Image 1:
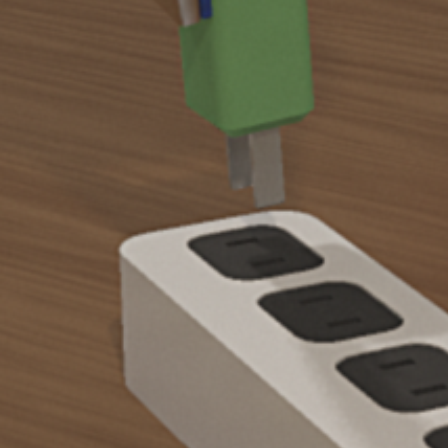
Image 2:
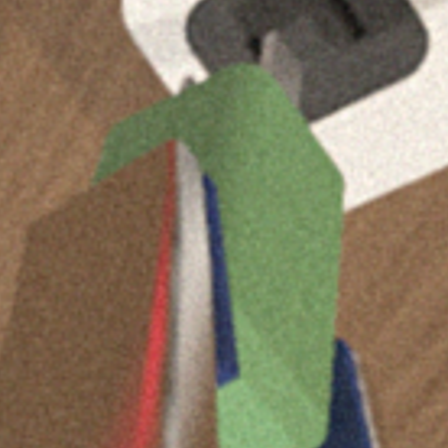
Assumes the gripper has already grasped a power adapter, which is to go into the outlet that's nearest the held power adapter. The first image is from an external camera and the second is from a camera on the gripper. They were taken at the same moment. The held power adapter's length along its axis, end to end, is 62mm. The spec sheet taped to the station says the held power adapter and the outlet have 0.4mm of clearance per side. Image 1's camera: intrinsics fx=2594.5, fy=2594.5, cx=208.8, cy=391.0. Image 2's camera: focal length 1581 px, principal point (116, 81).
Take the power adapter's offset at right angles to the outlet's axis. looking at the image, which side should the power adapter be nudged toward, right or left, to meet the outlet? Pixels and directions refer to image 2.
right

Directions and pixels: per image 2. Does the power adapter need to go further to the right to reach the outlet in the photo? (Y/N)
Y

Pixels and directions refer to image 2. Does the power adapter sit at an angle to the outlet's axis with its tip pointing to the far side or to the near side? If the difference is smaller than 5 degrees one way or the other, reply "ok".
ok

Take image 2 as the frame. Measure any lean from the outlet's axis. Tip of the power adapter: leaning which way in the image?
Left

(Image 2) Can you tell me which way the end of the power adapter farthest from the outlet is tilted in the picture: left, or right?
Right

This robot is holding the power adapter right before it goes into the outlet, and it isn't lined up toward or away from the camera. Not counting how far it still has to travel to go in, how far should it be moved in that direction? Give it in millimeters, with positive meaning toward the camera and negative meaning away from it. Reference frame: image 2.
+2 mm

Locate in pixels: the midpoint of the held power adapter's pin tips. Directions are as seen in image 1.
(257, 195)

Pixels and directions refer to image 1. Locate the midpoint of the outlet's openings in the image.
(254, 252)

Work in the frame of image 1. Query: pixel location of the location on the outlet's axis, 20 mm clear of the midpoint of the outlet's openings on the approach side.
(253, 162)

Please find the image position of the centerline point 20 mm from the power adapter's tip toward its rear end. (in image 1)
(249, 106)

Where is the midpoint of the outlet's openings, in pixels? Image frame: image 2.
(305, 37)

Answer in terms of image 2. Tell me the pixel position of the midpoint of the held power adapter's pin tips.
(241, 72)

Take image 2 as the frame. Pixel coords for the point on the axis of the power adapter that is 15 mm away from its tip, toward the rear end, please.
(229, 139)

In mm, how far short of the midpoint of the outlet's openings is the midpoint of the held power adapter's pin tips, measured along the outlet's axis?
10 mm

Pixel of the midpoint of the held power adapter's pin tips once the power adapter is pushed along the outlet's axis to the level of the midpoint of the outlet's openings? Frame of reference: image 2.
(251, 37)

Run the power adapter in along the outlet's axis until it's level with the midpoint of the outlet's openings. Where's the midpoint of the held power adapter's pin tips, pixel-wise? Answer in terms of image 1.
(257, 239)
